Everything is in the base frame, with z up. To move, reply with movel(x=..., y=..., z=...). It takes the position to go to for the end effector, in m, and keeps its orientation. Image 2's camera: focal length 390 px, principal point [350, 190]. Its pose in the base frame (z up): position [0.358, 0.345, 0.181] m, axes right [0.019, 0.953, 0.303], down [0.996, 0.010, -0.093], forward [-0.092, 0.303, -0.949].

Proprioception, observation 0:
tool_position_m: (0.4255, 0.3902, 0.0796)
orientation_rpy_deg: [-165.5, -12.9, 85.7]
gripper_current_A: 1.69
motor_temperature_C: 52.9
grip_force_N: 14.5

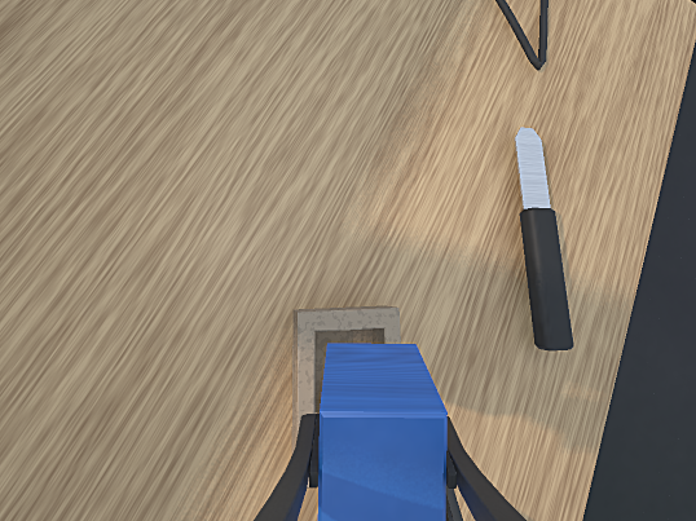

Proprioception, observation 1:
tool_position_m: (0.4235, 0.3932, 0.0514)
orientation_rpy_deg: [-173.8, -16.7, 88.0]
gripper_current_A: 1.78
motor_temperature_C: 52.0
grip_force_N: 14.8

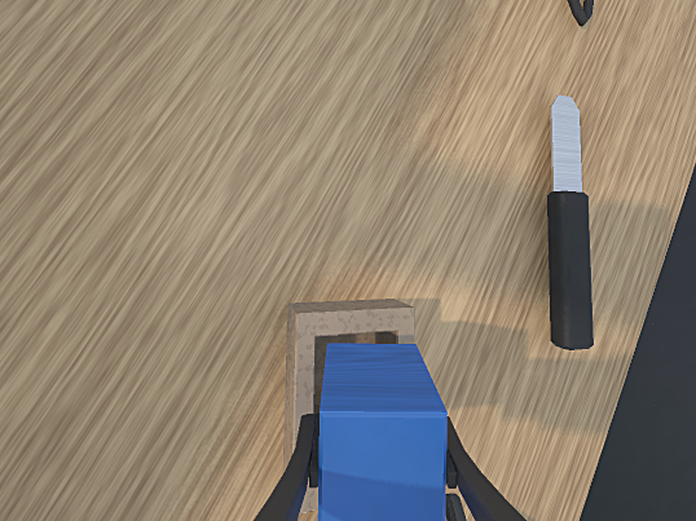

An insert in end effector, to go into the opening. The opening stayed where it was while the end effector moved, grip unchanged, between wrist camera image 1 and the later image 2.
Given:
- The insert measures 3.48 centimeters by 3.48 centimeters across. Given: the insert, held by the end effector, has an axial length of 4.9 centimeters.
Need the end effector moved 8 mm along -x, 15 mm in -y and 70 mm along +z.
movel(x=0.4155, y=0.3782, z=0.1214)

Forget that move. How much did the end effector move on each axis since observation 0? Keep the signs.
(-0.0020, 0.0030, -0.0282)

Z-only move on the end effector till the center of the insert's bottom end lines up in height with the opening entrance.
movel(x=0.4235, y=0.3932, z=0.0437)
